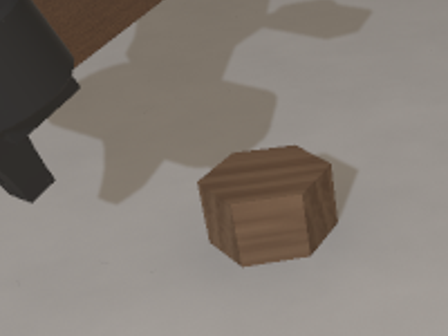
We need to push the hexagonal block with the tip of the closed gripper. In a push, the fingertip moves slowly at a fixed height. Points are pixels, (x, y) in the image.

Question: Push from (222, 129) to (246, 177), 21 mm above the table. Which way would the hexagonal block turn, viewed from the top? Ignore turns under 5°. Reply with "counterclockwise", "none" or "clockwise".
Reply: counterclockwise

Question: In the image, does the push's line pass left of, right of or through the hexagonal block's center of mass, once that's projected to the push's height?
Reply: Left of it
